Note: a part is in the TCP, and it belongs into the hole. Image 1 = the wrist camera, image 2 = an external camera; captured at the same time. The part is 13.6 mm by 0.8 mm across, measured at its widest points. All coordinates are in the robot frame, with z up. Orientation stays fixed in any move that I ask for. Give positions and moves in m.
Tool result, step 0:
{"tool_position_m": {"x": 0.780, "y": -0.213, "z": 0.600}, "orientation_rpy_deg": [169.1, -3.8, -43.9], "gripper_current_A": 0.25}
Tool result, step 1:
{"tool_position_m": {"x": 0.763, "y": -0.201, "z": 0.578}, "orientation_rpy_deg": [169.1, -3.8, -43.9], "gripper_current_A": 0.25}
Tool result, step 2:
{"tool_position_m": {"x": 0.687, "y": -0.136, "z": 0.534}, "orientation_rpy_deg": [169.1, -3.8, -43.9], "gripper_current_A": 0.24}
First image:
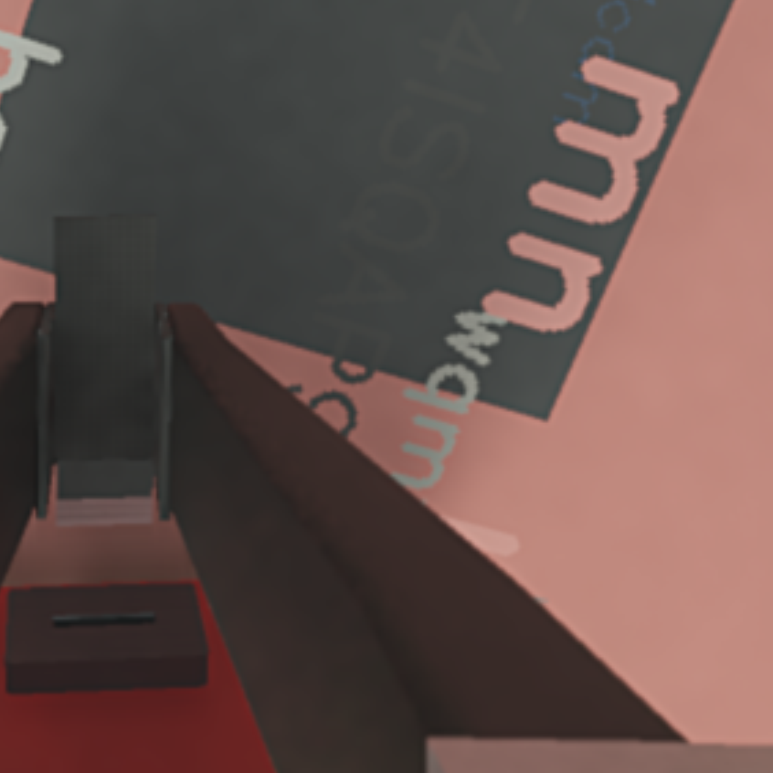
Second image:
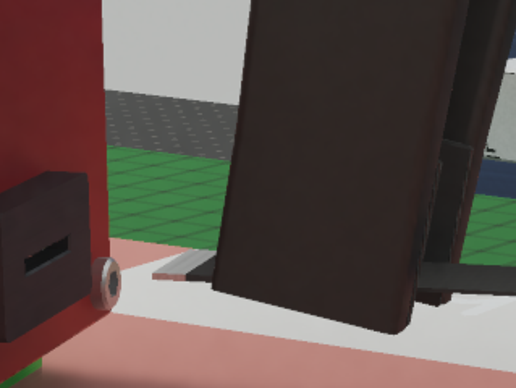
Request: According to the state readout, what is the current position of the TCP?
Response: {"x": 0.687, "y": -0.136, "z": 0.534}
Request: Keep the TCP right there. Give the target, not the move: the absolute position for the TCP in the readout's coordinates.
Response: {"x": 0.687, "y": -0.136, "z": 0.534}
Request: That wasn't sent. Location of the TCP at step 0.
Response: {"x": 0.780, "y": -0.213, "z": 0.600}
